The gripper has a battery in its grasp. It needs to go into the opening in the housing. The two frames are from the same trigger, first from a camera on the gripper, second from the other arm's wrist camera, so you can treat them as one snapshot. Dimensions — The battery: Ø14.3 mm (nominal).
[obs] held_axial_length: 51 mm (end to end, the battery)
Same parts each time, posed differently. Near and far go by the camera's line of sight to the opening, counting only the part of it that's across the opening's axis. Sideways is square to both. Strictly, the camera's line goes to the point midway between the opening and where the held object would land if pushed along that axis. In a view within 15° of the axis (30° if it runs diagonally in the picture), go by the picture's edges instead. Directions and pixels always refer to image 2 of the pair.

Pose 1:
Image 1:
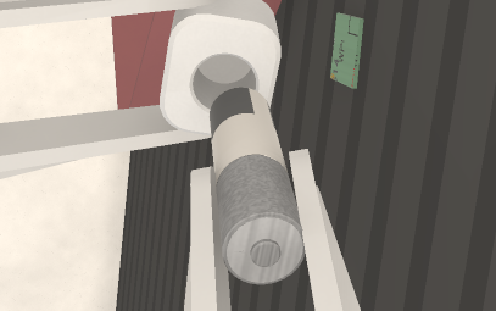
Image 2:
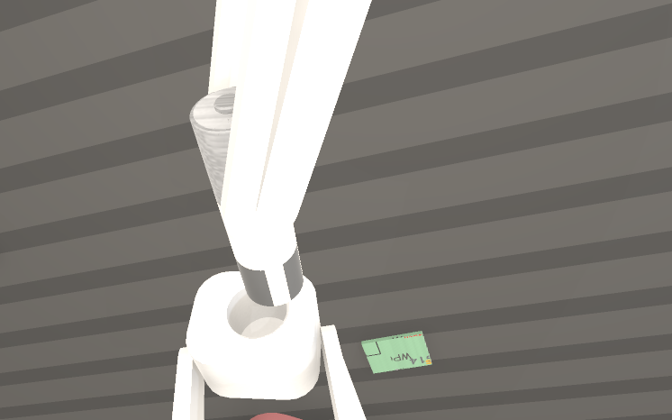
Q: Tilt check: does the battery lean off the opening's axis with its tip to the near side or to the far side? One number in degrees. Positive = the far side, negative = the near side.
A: -4
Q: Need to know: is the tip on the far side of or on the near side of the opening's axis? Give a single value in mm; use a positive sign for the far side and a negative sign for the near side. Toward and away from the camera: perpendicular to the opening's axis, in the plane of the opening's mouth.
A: 2.6
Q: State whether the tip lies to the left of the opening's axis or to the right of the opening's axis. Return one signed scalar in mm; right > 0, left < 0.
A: 6.0
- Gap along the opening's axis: 4.5 mm

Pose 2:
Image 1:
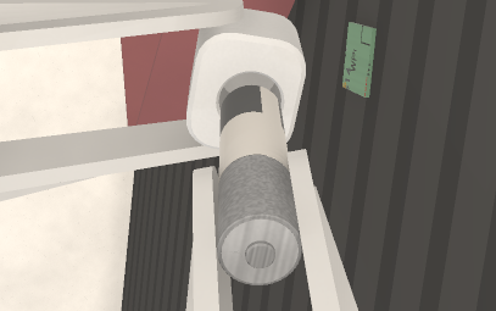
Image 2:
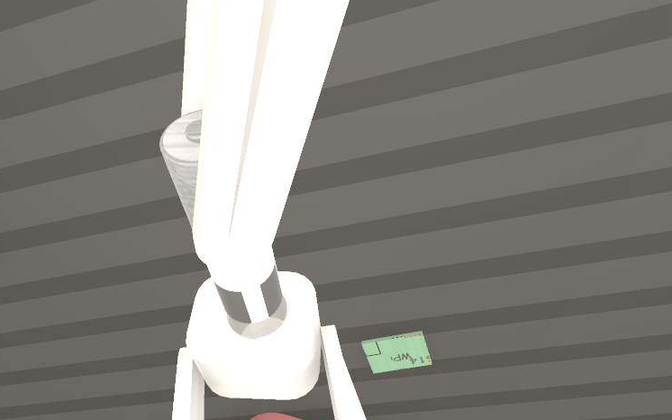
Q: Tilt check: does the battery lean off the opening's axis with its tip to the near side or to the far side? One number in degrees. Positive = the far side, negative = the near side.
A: 0
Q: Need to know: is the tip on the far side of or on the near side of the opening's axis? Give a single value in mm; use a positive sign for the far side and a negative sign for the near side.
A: 0.0
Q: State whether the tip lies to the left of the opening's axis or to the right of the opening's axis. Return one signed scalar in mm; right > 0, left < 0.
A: 0.0
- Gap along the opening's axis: 4.9 mm

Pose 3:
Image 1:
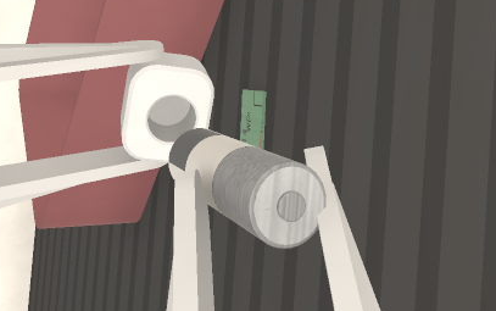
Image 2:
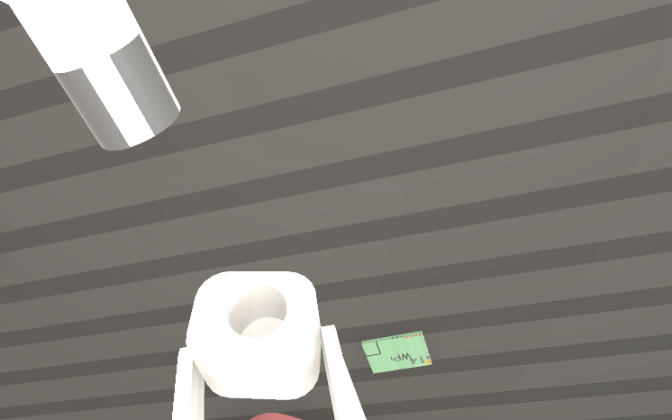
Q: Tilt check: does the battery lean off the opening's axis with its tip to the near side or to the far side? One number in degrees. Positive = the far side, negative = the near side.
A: -14
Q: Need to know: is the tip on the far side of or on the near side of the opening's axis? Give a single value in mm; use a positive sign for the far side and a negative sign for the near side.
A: 3.6
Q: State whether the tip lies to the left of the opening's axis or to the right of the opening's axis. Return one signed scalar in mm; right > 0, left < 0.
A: -8.7
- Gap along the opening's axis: 57.3 mm
